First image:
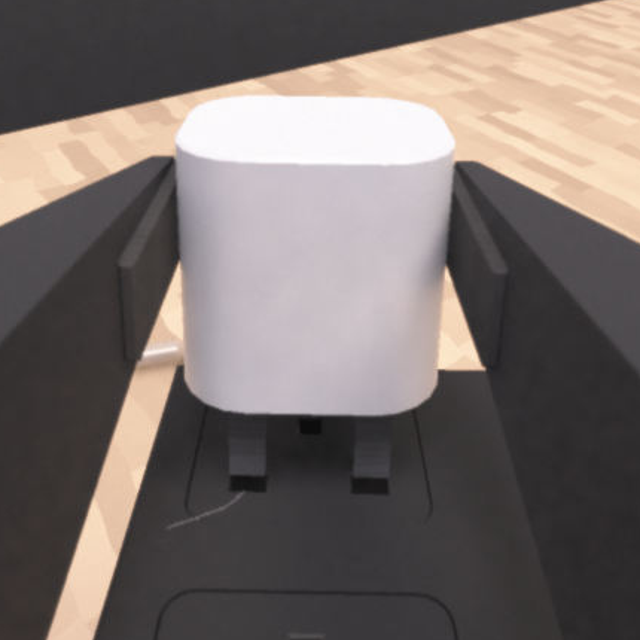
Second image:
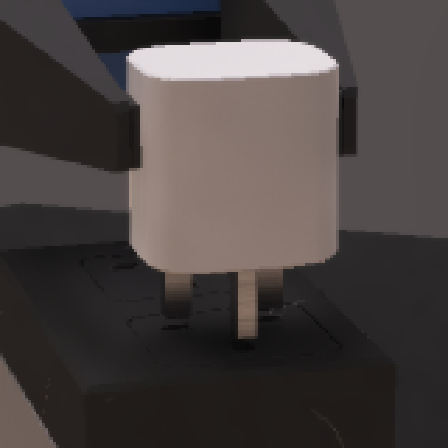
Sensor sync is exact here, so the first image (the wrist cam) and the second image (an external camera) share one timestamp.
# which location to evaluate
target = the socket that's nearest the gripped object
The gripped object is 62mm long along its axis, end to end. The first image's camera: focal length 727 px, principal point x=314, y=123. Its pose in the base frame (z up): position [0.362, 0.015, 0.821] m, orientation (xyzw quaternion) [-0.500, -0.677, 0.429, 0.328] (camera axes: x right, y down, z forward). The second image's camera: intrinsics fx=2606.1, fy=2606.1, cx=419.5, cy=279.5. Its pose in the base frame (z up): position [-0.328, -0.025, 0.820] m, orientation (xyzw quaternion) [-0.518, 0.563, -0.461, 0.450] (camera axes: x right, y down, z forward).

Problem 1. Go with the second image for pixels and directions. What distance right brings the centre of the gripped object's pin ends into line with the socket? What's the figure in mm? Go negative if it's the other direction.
0.0

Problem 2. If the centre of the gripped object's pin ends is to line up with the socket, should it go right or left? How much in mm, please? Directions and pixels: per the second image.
0.0 mm

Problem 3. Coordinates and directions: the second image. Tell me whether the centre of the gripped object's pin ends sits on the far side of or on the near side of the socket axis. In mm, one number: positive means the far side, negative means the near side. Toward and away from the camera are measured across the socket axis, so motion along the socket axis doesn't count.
-0.1
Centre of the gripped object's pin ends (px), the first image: x=309, y=433
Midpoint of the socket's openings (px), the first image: x=309, y=444
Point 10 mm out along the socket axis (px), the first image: x=310, y=400
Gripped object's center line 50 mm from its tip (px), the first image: x=314, y=192
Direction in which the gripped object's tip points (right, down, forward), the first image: [-0.02, 0.96, 0.29]
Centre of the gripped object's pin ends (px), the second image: x=233, y=324
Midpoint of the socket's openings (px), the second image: x=233, y=334
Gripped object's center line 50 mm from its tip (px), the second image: x=232, y=113
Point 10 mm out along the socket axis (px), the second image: x=233, y=293
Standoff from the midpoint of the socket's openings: 2.5 mm
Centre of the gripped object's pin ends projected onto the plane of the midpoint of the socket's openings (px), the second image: x=233, y=334
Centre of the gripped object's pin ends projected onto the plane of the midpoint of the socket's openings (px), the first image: x=309, y=444
